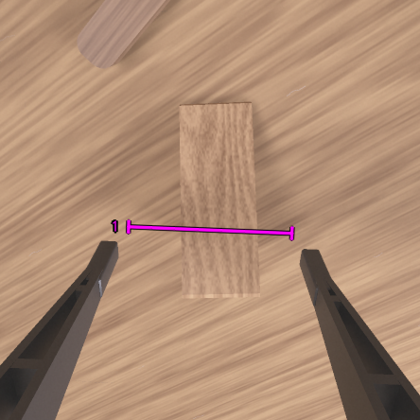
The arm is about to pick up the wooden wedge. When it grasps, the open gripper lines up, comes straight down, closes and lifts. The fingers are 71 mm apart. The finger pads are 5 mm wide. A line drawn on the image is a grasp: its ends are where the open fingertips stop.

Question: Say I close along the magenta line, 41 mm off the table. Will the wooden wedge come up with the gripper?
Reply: No.
